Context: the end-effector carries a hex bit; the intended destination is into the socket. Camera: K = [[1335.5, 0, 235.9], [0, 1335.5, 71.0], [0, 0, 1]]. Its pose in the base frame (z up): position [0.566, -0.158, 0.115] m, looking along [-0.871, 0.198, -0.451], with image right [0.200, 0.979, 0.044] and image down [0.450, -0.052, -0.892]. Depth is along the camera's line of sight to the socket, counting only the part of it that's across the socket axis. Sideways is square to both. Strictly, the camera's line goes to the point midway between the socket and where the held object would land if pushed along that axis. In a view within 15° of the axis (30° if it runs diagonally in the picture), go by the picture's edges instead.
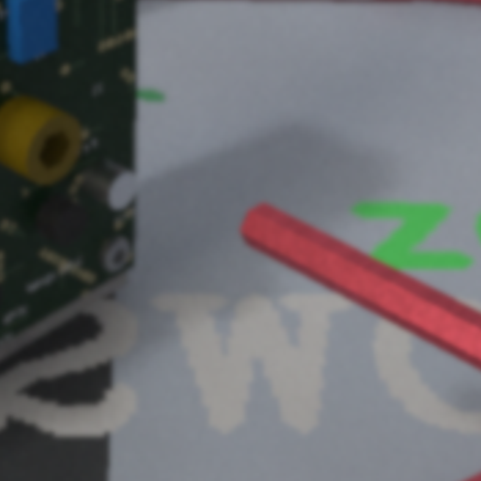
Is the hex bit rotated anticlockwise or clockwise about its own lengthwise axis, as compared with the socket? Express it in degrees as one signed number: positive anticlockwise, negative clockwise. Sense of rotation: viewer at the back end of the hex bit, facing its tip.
-3
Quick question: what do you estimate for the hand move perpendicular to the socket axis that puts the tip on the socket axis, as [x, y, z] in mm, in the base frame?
[0.0, 0.0, -3.8]
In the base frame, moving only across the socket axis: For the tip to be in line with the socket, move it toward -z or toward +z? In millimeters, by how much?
-z, 3.8 mm
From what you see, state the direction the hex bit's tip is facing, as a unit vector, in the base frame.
[-0.80, -0.60, 0.00]
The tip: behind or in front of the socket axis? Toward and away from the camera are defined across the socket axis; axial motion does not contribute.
in front
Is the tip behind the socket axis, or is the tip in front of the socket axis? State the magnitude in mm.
in front, 2.4 mm
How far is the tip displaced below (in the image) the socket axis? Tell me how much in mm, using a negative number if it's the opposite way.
-2.9
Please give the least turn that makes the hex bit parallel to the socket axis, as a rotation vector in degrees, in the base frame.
[0, 0, 1]
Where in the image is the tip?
(252, 222)
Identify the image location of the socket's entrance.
(54, 149)
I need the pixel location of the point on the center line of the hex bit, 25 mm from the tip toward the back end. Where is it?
(460, 330)
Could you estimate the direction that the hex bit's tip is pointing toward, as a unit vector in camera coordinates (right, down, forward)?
[-0.75, -0.33, 0.58]
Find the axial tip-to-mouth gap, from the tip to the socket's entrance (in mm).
29.8 mm
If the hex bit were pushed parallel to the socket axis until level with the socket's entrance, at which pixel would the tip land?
(54, 121)
